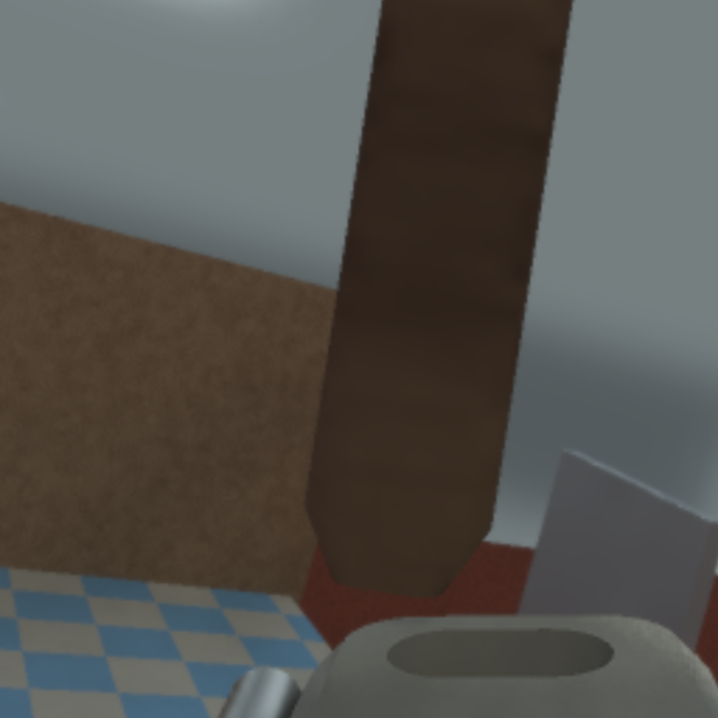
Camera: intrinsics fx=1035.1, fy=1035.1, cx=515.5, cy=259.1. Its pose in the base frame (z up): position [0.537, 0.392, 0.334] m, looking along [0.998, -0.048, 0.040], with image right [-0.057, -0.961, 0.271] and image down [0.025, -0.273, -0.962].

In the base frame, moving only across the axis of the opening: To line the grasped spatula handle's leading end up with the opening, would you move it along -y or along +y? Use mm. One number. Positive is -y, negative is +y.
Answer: 6.2

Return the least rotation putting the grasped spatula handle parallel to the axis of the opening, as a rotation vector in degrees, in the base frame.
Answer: [-9, 1, 0]

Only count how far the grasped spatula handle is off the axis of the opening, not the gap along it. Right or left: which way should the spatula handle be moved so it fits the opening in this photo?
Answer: right

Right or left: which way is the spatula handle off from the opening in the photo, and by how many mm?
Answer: Left, 6.4 mm

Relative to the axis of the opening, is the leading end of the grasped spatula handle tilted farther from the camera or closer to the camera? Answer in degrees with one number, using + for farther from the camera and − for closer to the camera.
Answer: 0.8

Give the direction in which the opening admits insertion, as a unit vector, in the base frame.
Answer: [0.02, -0.28, -0.96]

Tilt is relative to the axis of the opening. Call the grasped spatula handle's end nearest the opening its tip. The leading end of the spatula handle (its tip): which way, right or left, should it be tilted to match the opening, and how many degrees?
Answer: Right, 9.1°

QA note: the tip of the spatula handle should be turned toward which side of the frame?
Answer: Right
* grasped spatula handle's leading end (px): [388, 583]
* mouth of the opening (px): [500, 651]
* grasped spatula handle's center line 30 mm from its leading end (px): [467, 67]
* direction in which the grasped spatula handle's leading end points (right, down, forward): [-0.15, 0.99, 0.00]
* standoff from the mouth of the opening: 3.9 mm
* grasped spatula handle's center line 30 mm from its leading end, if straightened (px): [385, 61]
